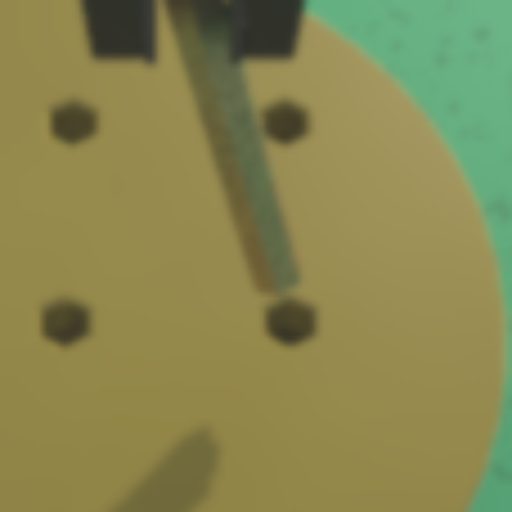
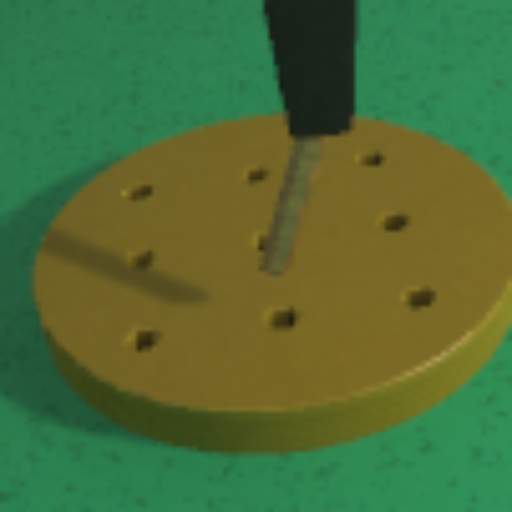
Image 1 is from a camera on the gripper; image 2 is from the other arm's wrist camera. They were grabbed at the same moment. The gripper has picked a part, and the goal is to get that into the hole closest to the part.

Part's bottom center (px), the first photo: (279, 281)
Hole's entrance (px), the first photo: (290, 322)
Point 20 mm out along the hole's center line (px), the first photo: (302, 252)
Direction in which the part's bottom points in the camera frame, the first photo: [0.28, 0.63, 0.72]
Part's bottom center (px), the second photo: (273, 271)
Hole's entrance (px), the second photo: (281, 317)
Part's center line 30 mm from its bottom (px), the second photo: (306, 154)
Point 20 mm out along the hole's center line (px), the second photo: (272, 253)
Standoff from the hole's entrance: 1.27 cm
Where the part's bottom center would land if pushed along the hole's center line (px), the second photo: (279, 311)
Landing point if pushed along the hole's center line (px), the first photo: (273, 323)
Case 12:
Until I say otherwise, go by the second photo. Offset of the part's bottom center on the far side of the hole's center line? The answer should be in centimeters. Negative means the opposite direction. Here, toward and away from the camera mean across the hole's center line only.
0.25
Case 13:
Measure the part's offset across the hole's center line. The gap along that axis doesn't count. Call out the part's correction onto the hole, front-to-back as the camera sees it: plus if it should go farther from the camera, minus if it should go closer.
-2.5 mm
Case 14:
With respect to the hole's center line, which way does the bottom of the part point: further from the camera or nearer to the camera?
Nearer
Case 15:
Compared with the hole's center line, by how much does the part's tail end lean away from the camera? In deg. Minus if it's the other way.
18
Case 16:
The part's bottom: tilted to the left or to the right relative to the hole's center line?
Left
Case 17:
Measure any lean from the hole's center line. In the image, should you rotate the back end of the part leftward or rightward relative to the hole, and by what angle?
Leftward, 21°
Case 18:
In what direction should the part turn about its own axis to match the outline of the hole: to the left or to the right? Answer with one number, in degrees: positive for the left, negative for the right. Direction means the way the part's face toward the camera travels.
0
